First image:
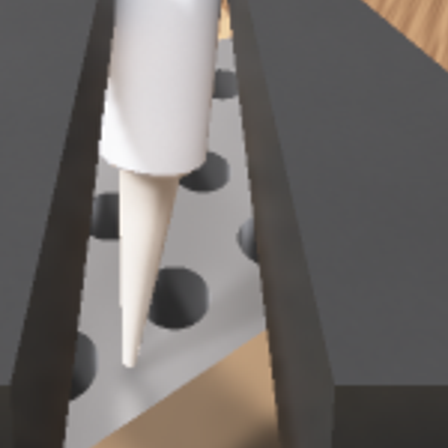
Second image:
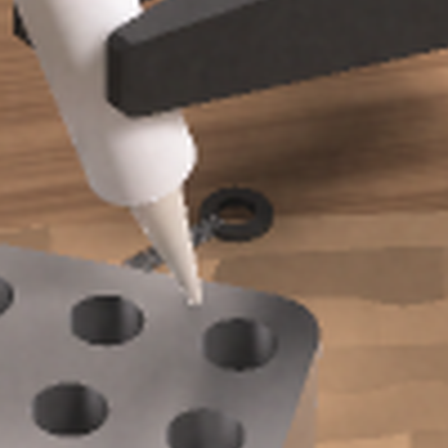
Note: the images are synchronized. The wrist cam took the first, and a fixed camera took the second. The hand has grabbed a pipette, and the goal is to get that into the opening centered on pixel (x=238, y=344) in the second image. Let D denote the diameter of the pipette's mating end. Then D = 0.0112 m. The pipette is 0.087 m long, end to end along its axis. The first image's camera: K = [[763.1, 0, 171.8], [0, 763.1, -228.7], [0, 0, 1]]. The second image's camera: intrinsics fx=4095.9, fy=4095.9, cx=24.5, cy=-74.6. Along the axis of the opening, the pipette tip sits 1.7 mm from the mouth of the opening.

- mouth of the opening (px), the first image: (59, 364)
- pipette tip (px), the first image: (129, 362)
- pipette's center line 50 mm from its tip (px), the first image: (162, 54)
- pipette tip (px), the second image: (195, 299)
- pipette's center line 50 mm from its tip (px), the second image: (115, 99)
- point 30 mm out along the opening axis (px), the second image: (242, 208)
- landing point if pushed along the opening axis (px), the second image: (195, 307)
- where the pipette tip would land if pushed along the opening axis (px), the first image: (129, 370)
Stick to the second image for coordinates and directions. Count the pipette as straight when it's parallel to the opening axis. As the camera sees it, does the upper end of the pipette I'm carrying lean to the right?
No
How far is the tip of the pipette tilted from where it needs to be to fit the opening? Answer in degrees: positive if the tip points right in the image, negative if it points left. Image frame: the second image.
+16°
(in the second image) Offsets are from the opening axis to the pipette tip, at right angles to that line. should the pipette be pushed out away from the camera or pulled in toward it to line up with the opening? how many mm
pulled in toward the camera, 9 mm
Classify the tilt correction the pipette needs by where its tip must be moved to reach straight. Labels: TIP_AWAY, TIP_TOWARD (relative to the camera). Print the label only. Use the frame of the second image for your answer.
TIP_TOWARD
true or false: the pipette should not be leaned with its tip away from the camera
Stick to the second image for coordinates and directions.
true
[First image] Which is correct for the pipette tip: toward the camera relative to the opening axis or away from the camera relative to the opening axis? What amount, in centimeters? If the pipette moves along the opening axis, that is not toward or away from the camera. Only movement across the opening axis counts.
toward, 0.2 cm
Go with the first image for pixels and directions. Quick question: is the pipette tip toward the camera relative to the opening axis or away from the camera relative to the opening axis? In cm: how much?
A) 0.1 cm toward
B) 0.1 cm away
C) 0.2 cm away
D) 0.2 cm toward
D
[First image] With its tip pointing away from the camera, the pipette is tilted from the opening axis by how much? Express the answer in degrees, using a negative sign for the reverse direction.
-15
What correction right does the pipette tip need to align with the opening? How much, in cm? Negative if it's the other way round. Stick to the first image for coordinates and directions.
-1.2
